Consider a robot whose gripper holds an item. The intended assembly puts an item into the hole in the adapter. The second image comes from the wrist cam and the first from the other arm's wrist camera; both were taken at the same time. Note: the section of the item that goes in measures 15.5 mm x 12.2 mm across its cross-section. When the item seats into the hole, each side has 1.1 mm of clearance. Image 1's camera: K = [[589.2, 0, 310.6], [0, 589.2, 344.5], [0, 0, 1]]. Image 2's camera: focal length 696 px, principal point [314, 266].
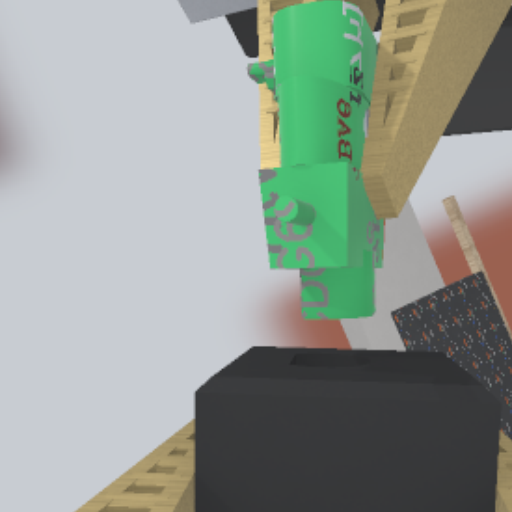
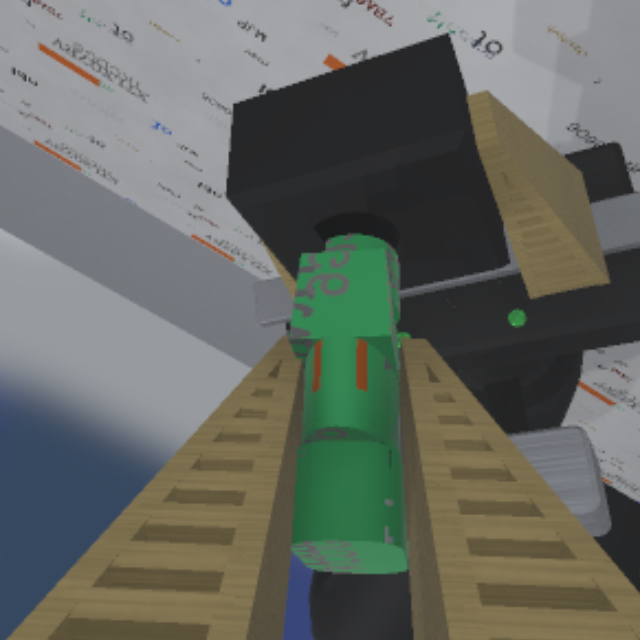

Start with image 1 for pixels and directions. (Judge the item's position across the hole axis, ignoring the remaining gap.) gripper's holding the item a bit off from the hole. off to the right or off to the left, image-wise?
to the right
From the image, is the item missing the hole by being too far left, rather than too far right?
No
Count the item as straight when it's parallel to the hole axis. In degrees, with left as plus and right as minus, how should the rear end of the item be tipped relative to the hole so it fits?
-3°
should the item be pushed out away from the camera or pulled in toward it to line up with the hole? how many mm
pulled in toward the camera, 4.8 mm
